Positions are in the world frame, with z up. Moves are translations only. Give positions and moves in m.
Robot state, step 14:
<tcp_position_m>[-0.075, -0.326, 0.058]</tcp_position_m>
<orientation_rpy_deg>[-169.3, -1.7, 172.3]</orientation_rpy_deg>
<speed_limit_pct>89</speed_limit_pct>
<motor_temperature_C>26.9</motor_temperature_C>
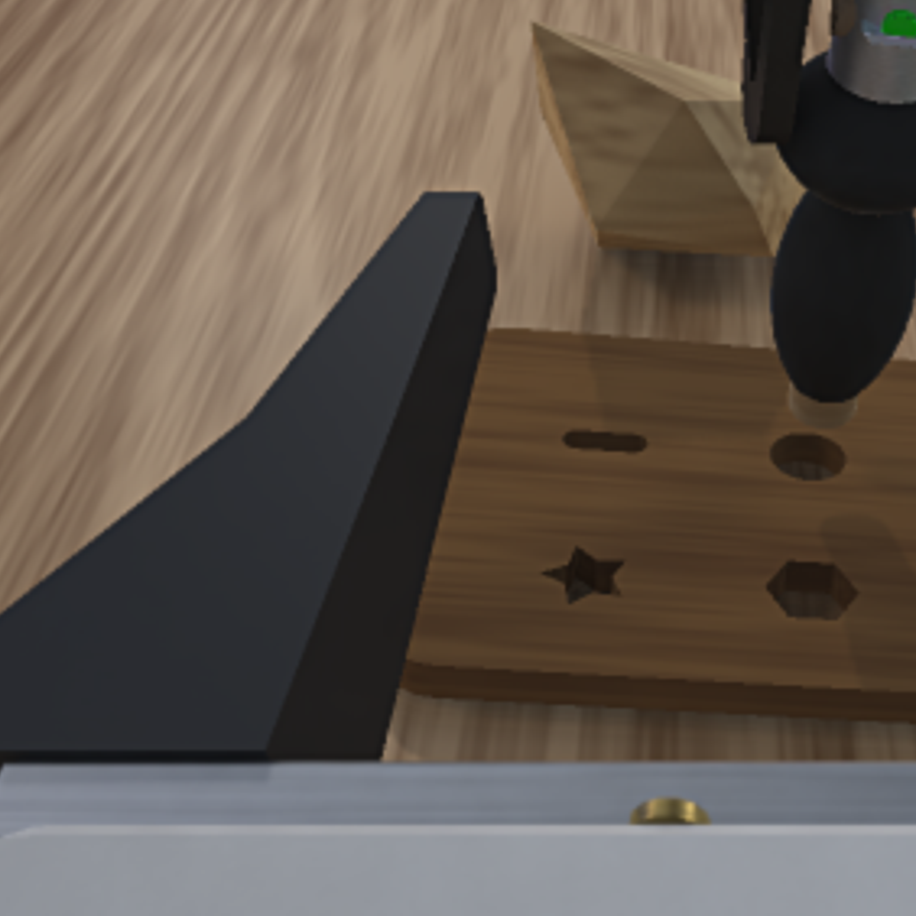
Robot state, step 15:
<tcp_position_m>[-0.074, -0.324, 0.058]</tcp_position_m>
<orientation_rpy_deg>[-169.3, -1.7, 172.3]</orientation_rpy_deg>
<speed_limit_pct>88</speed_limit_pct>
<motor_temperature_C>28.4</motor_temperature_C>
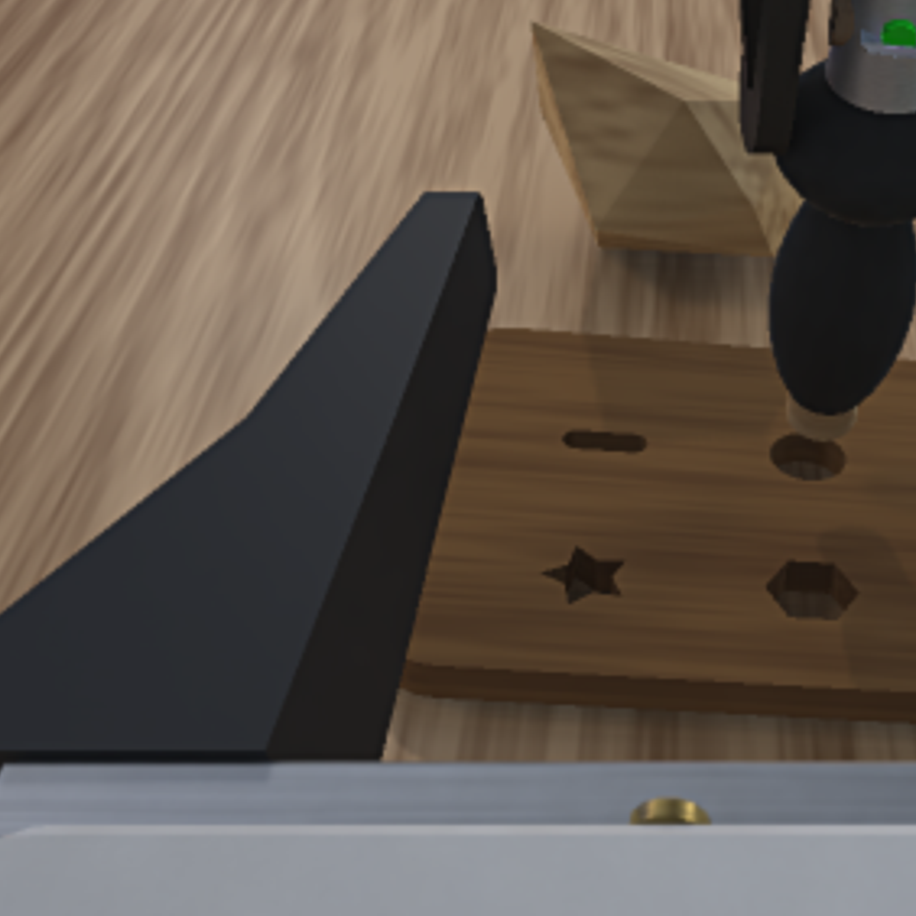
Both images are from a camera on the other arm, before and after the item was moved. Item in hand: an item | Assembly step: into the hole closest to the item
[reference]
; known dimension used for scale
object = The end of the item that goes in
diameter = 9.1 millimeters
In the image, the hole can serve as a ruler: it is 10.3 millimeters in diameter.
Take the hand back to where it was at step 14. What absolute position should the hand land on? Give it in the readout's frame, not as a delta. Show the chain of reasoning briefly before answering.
Now at [-0.074, -0.324, 0.058]
Move by [-0.001, -0.002, 0.000]
x: -0.074 - 0.001 = -0.075
y: -0.324 - 0.002 = -0.326
z: 0.058 + 0.000 = 0.058
Answer: [-0.075, -0.326, 0.058]
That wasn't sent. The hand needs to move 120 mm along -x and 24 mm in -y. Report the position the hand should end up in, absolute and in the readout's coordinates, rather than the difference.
[-0.194, -0.348, 0.058]
